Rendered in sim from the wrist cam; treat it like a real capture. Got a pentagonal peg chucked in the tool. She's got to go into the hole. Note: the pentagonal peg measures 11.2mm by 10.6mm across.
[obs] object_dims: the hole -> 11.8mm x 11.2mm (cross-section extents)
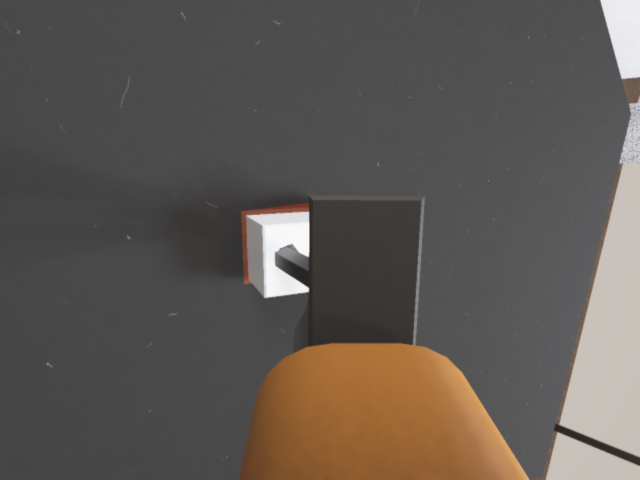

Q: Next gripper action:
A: Swing the pentagonal peg's tail end 4 degrees down in the image, pivoting on its leading end. Shift the pentagonal peg 4.2 mm right. Then guide it straight in.
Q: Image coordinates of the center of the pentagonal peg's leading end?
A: x=283, y=258
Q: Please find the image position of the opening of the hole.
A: x=288, y=254
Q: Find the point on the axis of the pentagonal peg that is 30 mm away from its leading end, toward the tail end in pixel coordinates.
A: x=304, y=269
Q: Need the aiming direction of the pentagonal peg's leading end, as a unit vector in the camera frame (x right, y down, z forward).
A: [-0.37, -0.12, 0.92]
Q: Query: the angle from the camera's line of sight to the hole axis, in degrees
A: 23 degrees
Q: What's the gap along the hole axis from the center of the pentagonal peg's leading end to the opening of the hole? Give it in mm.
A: 4.9 mm
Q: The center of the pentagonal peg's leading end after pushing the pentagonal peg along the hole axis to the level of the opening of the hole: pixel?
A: x=280, y=255
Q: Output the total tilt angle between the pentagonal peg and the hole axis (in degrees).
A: 4 degrees
